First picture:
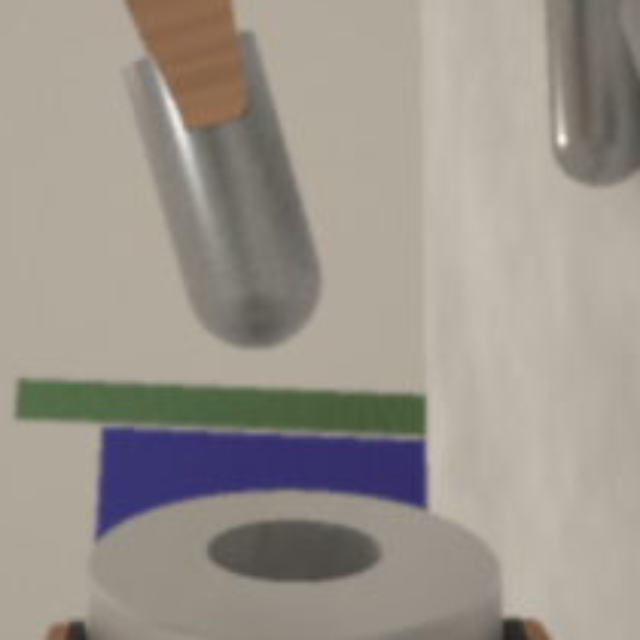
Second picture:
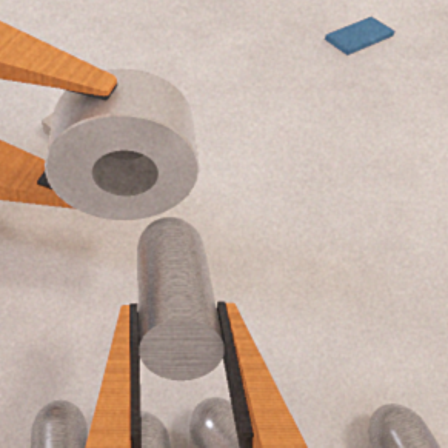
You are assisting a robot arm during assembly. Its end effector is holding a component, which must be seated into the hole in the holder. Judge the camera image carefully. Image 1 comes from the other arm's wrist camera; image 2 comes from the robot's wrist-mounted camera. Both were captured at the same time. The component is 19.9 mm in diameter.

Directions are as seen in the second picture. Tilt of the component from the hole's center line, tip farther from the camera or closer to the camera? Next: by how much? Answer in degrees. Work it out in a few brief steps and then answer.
If it were straight, the component would be seen about 53° from end-on
It's seen about 39° from end-on
Its rear end leans 53 - 39 = 14° closer to the camera, so its tip points farther from the camera
So: 14° farther
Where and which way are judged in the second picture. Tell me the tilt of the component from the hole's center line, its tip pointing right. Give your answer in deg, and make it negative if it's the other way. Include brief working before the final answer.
Tip at (168, 230)
30 mm back along its center line: (176, 304)
If it were straight, that would be at (174, 323)
The difference has a component of 2.0 px right
At about 3.84 px/mm, that's 2.0 / 3.84 = 0.5 mm
Its rear end leans asin(0.5 / 30) = 1° that way, so its tip points left
So: -1
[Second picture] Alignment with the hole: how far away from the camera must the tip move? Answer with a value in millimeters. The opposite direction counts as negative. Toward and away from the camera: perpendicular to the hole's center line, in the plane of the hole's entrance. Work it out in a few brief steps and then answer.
The second picture: tip at (168, 230), hole at (125, 174)
The first picture: tip at (272, 345), hole at (293, 548)
Let g be the gap along the axis, d the offset away from the second picture's camera, and s the offset to the right in the second picture
s ≈ 13.8 mm
In the second picture it looks 16.8 mm out along the axis: 0.74 g + 0.68 d - 0.03 s = 16.8
In the first picture it looks -2.4 mm across the axis (right is positive): 1.0 d - 0.07 s = -2.4
Solving: g = 24.6 mm, d = -1.4 mm
So: 1.4
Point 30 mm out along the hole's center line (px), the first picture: (288, 322)
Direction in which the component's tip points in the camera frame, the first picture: [0.28, 0.96, 0.00]
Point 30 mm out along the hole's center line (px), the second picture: (123, 247)
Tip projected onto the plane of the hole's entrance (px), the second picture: (164, 170)
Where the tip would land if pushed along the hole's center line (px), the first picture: (276, 514)
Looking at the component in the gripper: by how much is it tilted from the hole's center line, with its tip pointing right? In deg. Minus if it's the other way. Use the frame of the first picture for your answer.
15
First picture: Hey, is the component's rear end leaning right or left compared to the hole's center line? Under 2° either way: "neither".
Left
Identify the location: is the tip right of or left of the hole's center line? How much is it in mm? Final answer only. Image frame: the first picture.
2.3 mm left
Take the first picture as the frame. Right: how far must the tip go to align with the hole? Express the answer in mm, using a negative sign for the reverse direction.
2.3
